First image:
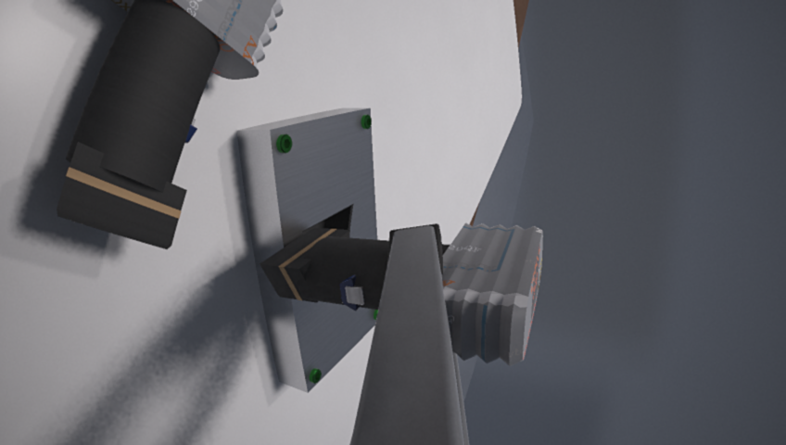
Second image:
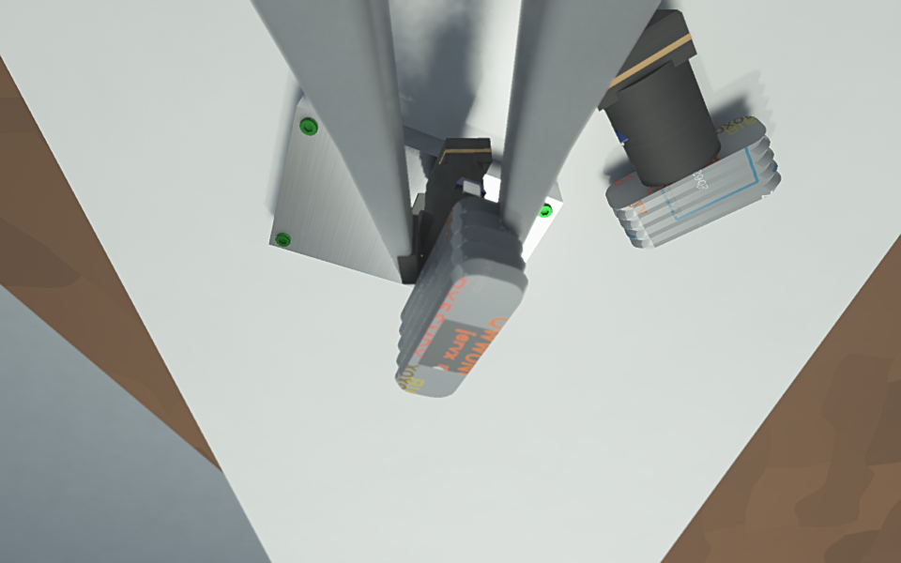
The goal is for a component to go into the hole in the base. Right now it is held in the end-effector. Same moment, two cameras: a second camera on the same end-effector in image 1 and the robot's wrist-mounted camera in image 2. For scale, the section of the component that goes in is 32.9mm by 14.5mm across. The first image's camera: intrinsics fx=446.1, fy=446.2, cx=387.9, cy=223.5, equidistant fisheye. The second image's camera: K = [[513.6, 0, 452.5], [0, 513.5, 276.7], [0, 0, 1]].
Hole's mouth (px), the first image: (331, 236)
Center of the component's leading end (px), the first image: (290, 263)
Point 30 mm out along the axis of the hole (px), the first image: (400, 246)
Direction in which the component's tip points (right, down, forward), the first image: [-0.92, -0.05, 0.39]
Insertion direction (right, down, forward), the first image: [-0.89, -0.12, 0.44]
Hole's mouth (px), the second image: (427, 221)
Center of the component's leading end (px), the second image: (453, 166)
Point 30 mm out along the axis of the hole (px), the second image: (423, 269)
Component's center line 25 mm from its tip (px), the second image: (453, 209)
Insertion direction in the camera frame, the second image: [0.01, -0.66, 0.76]
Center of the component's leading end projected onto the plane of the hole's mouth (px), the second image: (453, 164)
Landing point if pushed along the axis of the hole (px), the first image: (286, 263)

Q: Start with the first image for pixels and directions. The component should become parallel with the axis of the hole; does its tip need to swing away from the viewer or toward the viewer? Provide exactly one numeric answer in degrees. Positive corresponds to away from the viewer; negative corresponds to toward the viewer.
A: 3.0

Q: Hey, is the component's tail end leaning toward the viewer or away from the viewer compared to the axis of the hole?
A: Away

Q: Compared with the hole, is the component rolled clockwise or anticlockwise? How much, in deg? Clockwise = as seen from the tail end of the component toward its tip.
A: 0.4° anticlockwise

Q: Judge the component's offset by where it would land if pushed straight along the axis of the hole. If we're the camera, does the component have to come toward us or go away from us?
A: away from us

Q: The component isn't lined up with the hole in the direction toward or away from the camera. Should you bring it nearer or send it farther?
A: Farther

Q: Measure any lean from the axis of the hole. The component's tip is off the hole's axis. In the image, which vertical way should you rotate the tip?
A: Up

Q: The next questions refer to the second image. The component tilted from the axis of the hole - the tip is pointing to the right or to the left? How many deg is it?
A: 1.0° left

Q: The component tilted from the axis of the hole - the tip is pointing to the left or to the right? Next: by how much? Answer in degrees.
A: 1.0° left

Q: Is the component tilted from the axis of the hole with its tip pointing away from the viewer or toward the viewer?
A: Toward

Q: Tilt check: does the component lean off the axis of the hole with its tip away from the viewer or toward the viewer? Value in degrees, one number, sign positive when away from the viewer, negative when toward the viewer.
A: -5.3
